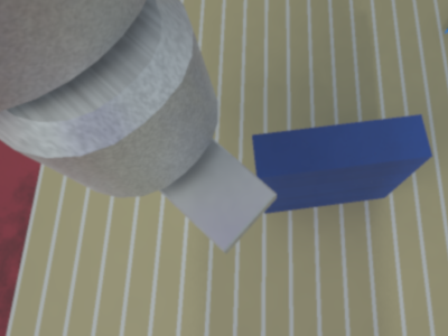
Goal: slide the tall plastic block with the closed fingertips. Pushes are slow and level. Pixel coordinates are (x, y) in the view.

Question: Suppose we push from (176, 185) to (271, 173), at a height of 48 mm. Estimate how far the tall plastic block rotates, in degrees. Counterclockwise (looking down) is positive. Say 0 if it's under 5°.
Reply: 0
